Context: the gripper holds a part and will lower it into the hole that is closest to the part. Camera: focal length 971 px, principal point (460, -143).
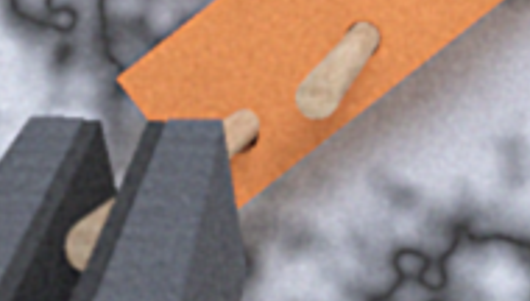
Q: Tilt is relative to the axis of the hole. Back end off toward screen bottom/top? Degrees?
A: Toward screen top, 3°

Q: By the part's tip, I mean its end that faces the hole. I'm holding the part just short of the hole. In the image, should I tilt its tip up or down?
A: Up

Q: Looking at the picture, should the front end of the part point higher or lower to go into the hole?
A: higher

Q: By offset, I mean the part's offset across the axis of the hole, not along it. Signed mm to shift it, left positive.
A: 1 mm

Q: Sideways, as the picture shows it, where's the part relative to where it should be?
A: Too far right

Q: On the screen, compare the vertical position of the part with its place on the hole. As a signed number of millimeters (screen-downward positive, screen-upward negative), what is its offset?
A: -2 mm
